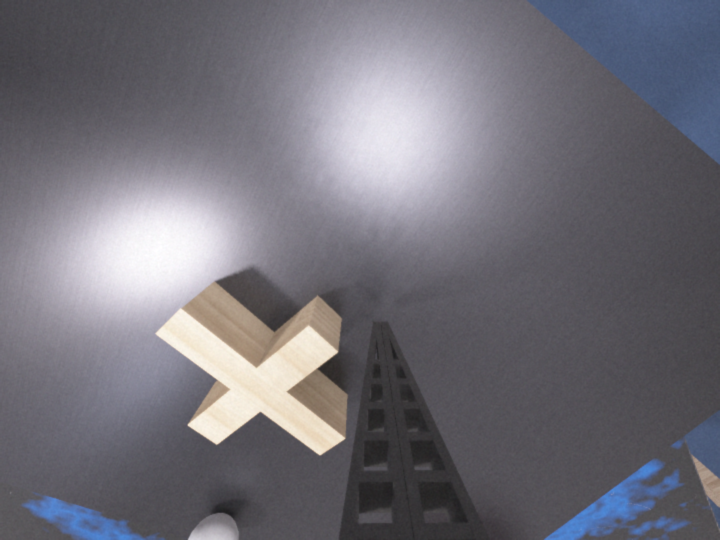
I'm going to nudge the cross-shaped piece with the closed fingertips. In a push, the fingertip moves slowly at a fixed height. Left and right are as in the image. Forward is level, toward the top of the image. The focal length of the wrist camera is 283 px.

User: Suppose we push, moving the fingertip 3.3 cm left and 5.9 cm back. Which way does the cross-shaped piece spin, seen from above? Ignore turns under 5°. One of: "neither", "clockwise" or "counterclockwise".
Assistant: clockwise
